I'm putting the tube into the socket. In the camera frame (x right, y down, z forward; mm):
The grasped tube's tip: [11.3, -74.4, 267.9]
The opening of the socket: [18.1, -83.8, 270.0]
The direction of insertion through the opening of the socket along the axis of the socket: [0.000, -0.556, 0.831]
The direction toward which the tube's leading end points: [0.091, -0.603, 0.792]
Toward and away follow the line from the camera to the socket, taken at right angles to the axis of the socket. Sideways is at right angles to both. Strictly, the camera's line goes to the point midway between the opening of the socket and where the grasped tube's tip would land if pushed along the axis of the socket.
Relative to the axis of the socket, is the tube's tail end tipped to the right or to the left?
left
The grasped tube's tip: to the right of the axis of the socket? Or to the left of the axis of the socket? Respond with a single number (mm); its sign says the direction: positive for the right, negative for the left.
-7.9
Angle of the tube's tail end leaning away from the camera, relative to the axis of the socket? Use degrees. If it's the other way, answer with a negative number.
+3
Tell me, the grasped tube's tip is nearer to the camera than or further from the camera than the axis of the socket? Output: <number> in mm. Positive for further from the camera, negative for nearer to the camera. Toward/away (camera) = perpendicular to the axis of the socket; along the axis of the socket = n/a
+5.4
